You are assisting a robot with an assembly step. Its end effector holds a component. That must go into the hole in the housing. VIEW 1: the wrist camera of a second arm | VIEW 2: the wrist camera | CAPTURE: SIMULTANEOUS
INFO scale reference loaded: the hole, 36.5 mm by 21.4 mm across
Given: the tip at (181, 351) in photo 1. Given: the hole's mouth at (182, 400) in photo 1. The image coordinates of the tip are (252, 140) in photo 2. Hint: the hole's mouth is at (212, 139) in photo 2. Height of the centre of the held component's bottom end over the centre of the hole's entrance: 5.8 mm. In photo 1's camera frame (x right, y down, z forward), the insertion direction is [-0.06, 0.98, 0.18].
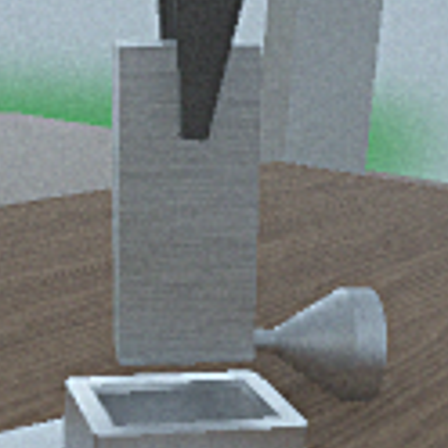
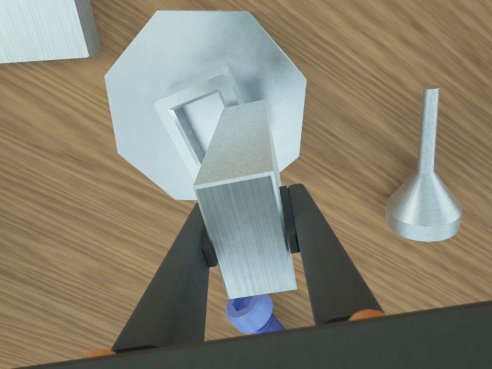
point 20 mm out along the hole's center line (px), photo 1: (188, 319)
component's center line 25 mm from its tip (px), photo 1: (182, 255)
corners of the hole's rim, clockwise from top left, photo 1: (96, 387), (239, 381), (273, 415), (118, 423)
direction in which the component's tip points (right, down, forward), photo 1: [0.00, 0.98, 0.20]
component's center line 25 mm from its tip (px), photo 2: (251, 161)
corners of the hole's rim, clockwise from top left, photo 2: (172, 111), (217, 93), (249, 165), (207, 180)
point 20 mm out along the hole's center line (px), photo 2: (207, 157)
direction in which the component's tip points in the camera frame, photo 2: [0.03, -0.43, 0.90]
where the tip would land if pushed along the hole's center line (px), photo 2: (252, 135)
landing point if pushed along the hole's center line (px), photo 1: (180, 373)
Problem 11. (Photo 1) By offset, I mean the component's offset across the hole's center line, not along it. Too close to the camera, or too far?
Too far.
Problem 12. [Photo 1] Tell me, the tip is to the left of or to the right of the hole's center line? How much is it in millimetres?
1.1 mm left
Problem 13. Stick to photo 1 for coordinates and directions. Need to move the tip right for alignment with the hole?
yes
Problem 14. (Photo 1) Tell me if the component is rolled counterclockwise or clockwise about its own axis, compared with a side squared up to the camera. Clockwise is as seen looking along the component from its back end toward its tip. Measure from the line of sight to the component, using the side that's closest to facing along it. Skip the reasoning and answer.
counterclockwise
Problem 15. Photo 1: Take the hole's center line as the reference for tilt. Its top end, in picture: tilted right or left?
left
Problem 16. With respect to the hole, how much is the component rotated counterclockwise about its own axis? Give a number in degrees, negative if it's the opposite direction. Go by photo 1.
-9
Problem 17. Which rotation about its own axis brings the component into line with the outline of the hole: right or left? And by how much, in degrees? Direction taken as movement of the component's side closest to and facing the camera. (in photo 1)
9 deg right
